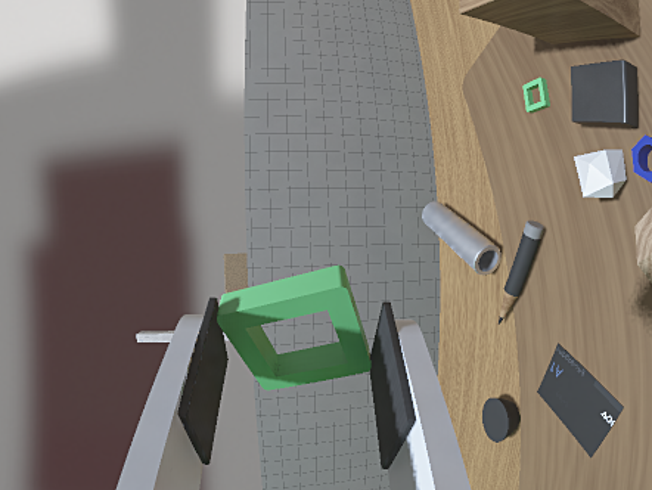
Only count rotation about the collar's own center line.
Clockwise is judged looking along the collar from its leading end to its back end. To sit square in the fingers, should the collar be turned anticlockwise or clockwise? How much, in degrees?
20° anticlockwise
